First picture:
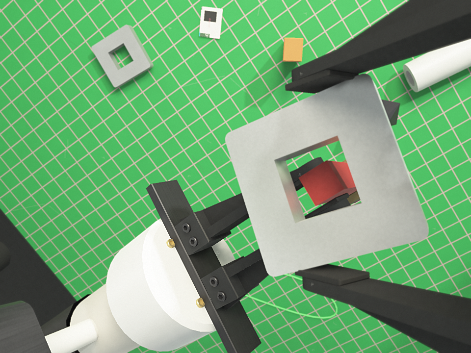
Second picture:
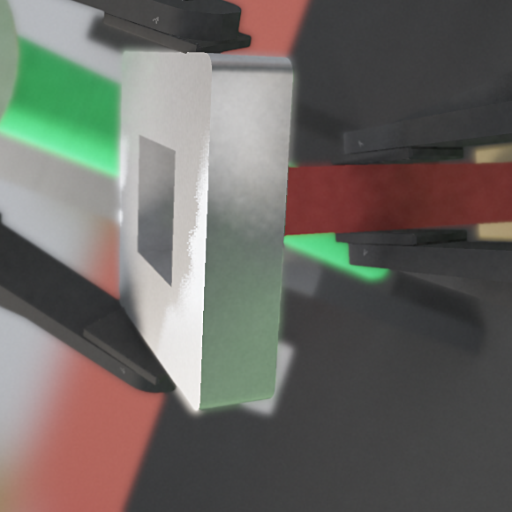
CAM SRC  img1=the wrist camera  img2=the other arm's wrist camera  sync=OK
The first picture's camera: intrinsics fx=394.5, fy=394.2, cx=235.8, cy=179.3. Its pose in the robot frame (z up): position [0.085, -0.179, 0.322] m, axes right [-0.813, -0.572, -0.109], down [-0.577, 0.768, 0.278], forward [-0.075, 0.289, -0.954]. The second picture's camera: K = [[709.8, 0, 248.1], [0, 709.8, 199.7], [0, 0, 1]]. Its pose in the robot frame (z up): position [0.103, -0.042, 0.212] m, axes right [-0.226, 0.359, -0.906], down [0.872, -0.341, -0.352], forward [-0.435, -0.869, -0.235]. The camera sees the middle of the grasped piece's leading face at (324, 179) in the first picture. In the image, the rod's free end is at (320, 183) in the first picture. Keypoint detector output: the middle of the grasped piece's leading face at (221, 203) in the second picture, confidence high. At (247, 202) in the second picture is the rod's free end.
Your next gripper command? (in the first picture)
Roll the grasped piece 12° counterclockwise, as seen from its tail end. Then push it straight on.
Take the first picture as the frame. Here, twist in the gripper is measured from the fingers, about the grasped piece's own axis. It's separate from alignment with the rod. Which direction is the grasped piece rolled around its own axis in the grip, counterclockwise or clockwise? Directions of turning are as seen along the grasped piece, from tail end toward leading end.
counterclockwise
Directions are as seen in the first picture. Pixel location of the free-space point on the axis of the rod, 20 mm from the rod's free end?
(305, 184)
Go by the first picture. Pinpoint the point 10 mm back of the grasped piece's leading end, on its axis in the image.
(317, 180)
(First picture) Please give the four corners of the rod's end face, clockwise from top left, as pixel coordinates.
(298, 177), (326, 160), (344, 189), (315, 206)
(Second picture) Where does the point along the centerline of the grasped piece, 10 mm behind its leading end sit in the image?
(168, 205)
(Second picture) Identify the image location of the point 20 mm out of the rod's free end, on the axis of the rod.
(138, 207)
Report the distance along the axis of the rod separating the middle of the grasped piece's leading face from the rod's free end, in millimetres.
4.0 mm
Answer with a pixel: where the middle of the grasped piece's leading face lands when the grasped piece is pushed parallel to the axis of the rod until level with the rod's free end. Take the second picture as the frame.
(241, 202)
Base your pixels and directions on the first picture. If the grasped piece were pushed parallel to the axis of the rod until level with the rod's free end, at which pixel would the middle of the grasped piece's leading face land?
(327, 179)
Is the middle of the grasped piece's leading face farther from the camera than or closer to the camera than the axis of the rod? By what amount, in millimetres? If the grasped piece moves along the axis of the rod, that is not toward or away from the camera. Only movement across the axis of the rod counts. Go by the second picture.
farther, 2.7 mm
